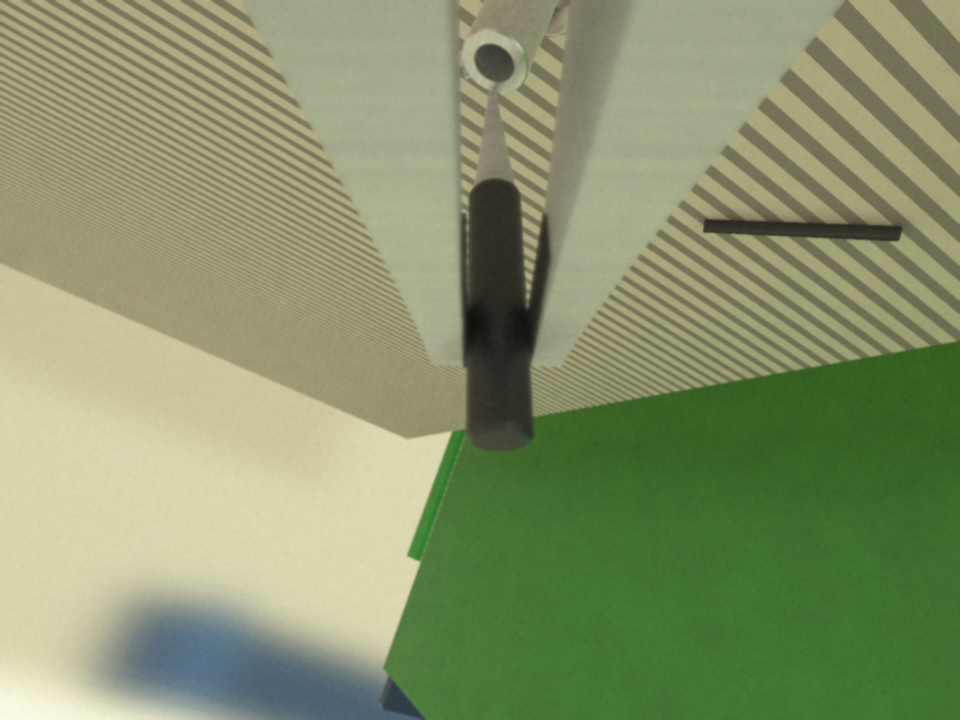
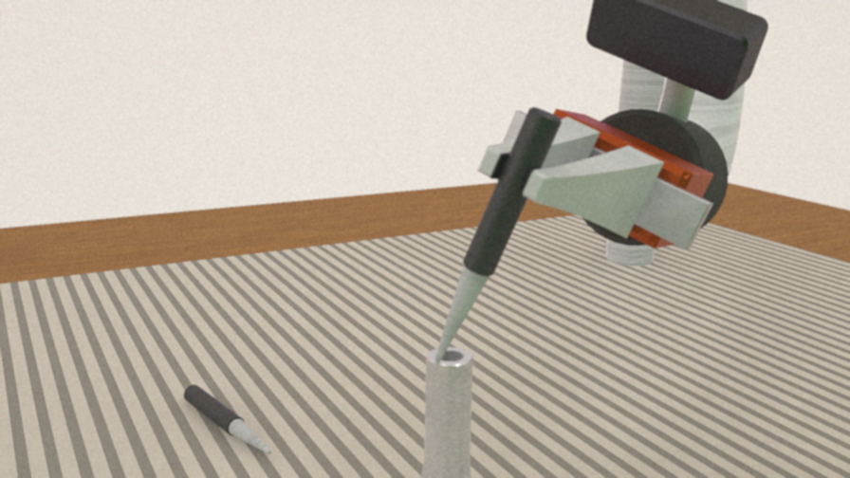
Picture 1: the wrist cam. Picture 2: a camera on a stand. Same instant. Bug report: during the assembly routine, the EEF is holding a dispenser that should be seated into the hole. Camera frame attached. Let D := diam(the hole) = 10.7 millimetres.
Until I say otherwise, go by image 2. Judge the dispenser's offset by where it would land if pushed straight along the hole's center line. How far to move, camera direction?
7.2 mm away from the camera.

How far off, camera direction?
7.2 mm too close to the camera.

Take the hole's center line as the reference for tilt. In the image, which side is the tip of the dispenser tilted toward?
Left

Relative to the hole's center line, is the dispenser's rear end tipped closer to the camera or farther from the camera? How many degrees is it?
Closer, 2°

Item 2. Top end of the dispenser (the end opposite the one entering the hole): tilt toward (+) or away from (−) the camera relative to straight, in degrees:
2°

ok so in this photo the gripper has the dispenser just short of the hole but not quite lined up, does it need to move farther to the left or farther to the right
farther to the right
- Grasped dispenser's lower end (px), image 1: (492, 93)
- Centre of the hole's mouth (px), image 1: (494, 63)
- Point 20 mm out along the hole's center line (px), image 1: (467, 122)
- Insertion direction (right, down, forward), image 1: [0.32, -0.88, 0.34]
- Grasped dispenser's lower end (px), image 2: (436, 361)
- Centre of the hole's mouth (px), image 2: (449, 355)
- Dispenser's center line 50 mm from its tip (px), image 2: (490, 240)
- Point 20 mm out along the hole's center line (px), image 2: (450, 304)
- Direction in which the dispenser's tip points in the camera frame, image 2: [-0.37, 0.89, 0.28]
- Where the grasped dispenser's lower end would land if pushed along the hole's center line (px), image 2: (436, 363)
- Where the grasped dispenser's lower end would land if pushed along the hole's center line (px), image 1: (493, 92)
